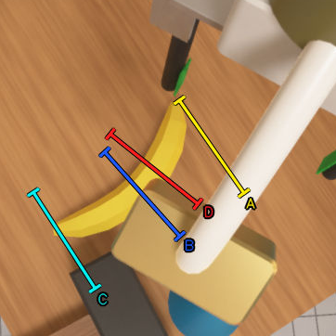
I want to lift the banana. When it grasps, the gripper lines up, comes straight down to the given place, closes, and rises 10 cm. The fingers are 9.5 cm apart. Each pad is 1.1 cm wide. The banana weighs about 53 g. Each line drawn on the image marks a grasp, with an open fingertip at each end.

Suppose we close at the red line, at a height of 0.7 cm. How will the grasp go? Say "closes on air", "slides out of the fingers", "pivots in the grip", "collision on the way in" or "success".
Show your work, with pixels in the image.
Open fingertips: (110, 134) and (197, 203)
Way in: clear.
The fingers overlap it by 1.6 cm from their tips.
Width at the pads: 2.7 cm
Once gripped, the pads press on it about 5° from head-on.
Weight: about 53 g
Center of mass: (136, 181), 2.0 cm horizontally from the middle of where it's gripped
The pads can hold that.
Answer: success
